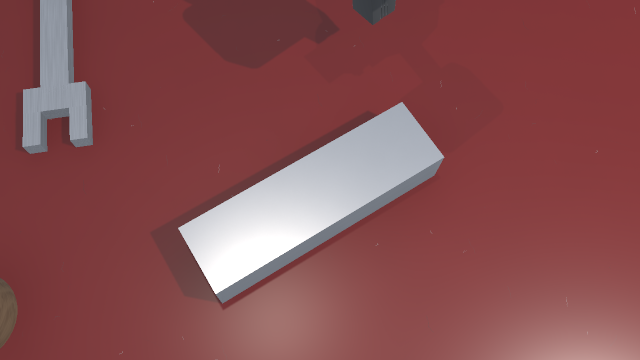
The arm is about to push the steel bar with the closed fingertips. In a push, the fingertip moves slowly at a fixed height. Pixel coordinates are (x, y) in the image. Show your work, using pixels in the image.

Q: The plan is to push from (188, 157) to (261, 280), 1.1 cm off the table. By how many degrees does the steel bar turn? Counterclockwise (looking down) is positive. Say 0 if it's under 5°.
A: Center of mass: (314, 199)
Looking along the push, its line passes 5.2 cm right of the center of mass.
Pushing on the right turns it counterclockwise.
Answer: 35
